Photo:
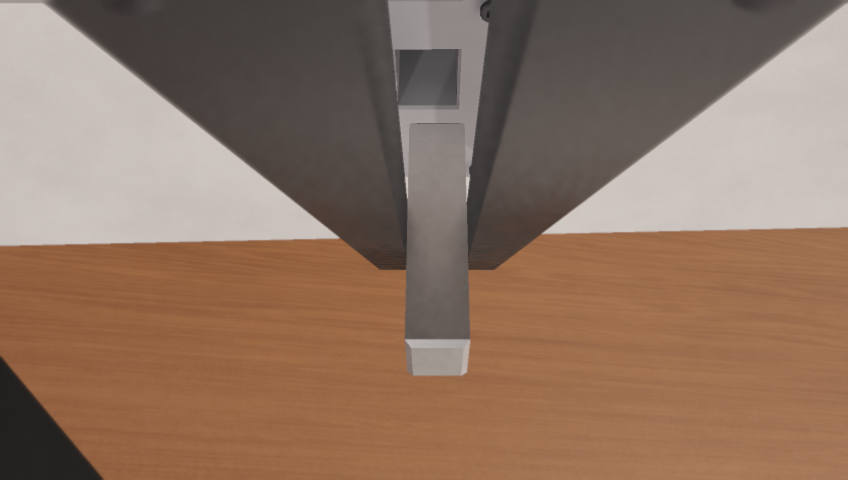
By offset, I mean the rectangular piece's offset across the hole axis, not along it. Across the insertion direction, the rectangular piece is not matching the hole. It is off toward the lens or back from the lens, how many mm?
Back from the lens, 2.6 mm.

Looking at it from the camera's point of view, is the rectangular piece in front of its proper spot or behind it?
behind

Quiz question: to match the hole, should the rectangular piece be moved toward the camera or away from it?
Toward it

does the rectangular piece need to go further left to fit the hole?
yes
